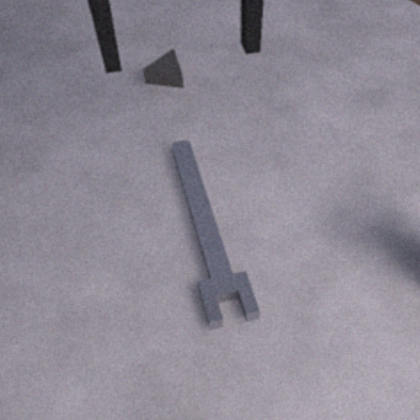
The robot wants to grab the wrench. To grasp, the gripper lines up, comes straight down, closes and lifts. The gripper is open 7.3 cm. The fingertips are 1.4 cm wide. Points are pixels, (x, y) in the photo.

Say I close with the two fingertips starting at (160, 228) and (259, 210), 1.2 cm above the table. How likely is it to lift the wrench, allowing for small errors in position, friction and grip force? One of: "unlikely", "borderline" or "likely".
unlikely
